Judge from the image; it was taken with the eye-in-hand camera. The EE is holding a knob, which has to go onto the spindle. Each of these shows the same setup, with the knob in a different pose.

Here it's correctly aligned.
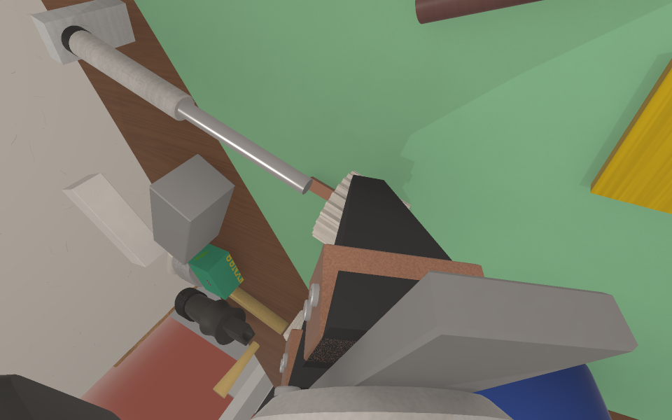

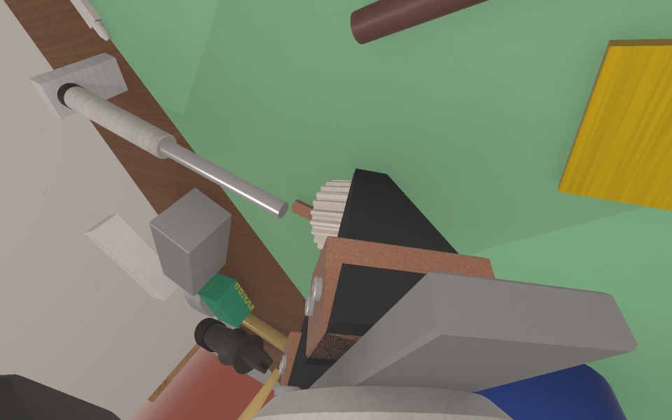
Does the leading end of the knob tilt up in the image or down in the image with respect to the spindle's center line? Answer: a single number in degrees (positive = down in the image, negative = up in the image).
18
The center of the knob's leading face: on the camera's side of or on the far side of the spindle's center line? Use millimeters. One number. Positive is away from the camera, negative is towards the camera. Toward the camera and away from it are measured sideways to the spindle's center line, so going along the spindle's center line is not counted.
4.6
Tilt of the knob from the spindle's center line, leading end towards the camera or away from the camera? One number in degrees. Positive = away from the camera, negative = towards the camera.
22
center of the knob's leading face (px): (333, 216)
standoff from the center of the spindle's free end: 16.0 mm
